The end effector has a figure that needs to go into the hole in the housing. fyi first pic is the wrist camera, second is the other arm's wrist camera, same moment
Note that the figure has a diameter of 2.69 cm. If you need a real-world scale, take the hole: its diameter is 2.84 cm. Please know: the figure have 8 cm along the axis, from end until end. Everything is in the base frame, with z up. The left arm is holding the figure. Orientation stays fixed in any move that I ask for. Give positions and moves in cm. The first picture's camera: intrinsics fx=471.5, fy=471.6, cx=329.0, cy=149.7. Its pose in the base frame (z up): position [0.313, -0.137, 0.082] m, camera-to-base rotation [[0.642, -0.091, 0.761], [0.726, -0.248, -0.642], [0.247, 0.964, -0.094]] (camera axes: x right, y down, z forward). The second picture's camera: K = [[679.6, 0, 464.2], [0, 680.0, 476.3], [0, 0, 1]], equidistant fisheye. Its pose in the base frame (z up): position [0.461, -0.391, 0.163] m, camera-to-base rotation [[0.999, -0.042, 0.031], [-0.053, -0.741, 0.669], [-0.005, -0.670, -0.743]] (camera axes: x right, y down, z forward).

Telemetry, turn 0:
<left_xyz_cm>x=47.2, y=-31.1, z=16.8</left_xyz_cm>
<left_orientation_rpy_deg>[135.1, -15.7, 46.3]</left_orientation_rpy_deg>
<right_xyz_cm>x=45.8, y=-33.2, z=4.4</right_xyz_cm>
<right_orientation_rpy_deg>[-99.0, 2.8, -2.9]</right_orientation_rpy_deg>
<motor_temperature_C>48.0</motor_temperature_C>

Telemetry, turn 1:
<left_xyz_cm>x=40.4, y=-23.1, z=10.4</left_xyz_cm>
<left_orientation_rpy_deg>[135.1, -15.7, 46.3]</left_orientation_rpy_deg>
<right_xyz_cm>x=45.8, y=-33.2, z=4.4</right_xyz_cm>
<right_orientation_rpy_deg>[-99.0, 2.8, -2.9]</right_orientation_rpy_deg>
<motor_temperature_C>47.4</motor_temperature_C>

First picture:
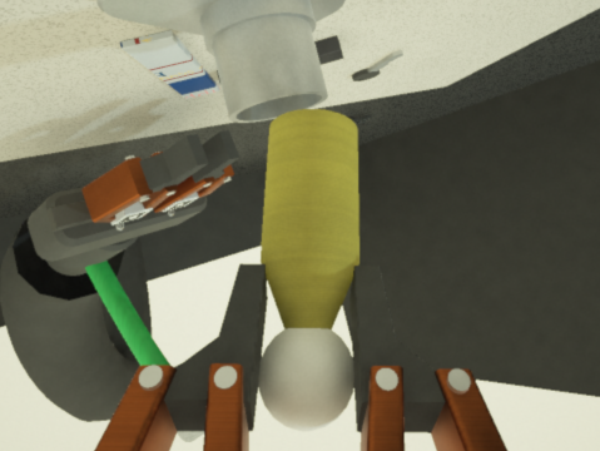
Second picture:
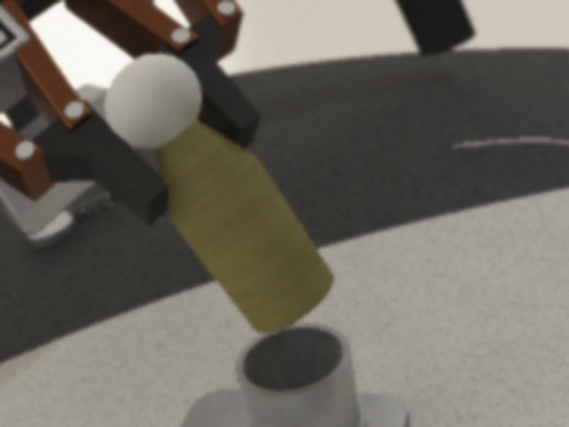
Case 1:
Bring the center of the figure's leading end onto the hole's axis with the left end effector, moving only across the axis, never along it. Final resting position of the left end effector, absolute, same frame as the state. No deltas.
x=40.4, y=-24.3, z=10.4
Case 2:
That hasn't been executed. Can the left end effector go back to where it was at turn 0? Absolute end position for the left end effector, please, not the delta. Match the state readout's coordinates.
x=47.2, y=-31.1, z=16.8
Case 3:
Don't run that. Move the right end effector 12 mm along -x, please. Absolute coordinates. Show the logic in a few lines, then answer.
Now at x=45.8, y=-33.2, z=4.4
Move by x=-1.2, y=0.0, z=0.0
x: 45.8 - 1.2 = 44.6
y: -33.2 + 0.0 = -33.2
z: 4.4 + 0.0 = 4.4
=> x=44.6, y=-33.2, z=4.4
